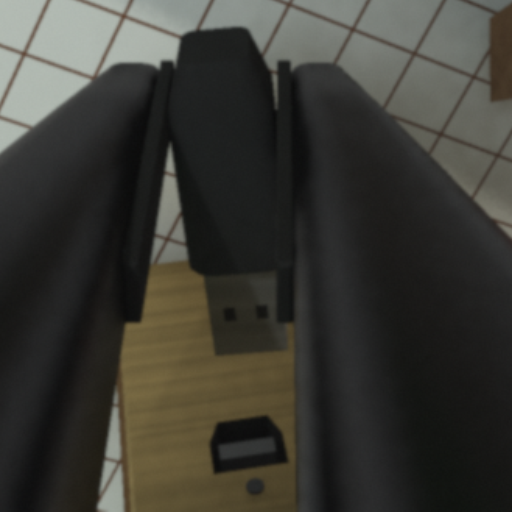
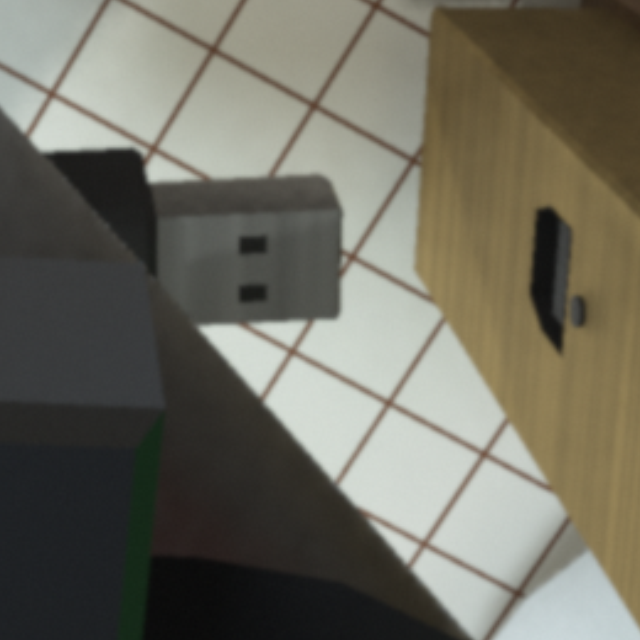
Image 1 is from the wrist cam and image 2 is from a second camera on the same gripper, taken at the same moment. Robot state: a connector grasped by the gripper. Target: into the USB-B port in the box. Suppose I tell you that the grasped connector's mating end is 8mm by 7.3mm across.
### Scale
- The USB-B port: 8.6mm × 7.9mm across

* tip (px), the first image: (252, 332)
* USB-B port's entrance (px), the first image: (246, 442)
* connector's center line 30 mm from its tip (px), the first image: (221, 99)
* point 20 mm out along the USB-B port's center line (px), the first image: (238, 300)
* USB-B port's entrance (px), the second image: (549, 272)
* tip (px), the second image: (332, 237)
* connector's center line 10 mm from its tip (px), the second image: (179, 244)
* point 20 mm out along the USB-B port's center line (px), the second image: (240, 269)
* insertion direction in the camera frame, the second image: [1.00, 0.01, 0.01]
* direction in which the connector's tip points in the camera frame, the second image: [1.00, -0.05, 0.00]
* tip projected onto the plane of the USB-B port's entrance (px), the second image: (542, 239)
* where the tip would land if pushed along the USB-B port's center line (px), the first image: (257, 428)
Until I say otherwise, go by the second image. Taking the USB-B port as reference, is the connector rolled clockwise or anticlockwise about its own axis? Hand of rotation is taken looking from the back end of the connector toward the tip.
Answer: clockwise
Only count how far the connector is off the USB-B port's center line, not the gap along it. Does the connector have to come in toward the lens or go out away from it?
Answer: in
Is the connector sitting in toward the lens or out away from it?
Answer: out
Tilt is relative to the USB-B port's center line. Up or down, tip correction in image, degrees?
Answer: Down 3°
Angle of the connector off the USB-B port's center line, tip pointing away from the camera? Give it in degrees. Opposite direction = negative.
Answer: -1
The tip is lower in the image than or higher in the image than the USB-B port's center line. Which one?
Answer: higher
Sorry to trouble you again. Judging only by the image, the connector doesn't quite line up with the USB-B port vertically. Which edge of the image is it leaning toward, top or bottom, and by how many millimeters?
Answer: Top, 2 mm
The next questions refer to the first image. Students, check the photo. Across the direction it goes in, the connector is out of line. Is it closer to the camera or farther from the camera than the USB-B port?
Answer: Farther
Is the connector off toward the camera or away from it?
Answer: away
